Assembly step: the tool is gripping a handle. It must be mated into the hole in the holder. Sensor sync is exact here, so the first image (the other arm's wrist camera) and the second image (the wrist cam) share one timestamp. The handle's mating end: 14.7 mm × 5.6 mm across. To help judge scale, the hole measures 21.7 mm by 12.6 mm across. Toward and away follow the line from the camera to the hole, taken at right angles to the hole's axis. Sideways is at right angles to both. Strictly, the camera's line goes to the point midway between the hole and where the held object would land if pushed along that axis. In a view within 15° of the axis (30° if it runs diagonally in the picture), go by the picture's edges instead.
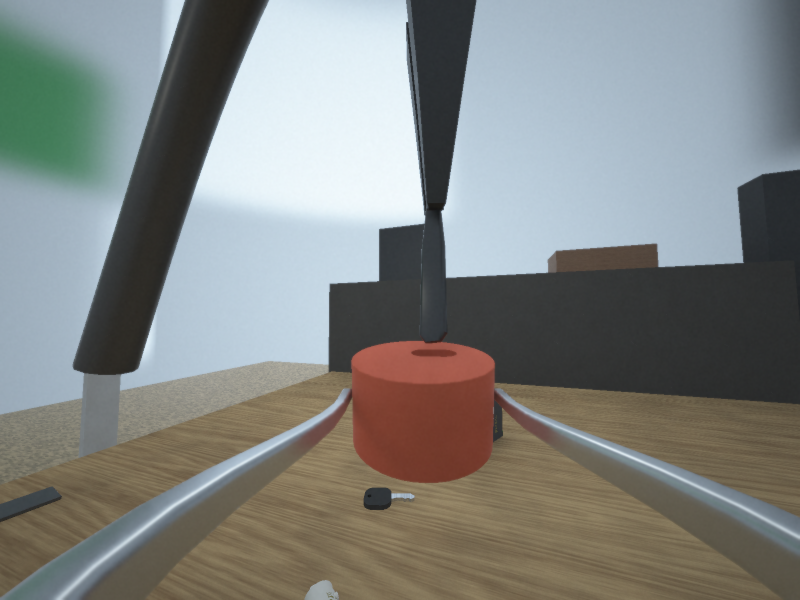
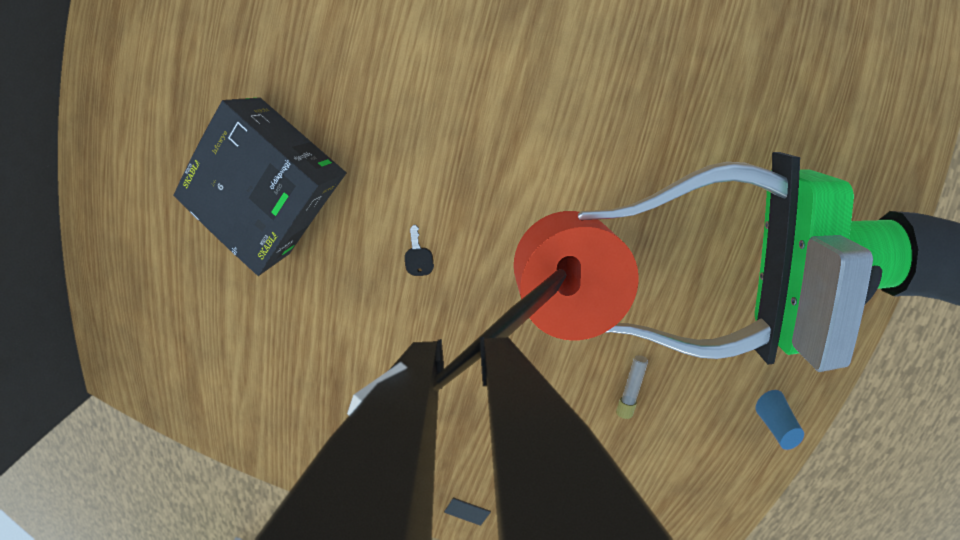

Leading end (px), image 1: (433,342)
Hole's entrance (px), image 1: (433,352)
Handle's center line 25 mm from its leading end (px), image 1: (433,297)
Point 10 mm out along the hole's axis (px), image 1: (433,332)
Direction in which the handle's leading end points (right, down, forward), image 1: [-0.05, 0.90, -0.44]
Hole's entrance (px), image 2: (568,276)
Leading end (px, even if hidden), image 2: (559,279)
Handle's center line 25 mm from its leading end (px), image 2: (540,295)
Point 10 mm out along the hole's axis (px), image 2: (572,283)
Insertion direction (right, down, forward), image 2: [-0.03, -0.34, 0.94]
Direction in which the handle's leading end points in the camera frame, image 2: [0.49, -0.28, 0.83]
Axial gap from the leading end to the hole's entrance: 3.9 mm
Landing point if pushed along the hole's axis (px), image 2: (557,276)
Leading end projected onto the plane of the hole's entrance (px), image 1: (433,349)

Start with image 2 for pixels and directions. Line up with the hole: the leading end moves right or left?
Right

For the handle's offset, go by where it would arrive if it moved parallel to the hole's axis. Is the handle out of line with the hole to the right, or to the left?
left

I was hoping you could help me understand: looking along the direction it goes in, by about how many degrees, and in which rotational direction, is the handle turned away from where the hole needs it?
28.5° clockwise

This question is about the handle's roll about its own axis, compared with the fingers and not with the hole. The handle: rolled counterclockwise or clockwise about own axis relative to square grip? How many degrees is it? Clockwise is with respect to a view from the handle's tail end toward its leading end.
29.2° clockwise

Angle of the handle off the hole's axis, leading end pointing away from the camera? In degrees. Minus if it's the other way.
17.5

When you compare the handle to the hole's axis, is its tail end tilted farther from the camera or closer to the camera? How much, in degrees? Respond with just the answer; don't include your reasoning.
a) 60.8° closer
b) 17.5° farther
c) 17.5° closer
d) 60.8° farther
c

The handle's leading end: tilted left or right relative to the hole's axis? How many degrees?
25.8° right

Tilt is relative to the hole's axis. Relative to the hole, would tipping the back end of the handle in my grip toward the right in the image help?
Yes

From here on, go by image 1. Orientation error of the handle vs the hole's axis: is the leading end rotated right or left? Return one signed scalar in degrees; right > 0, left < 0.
0.3
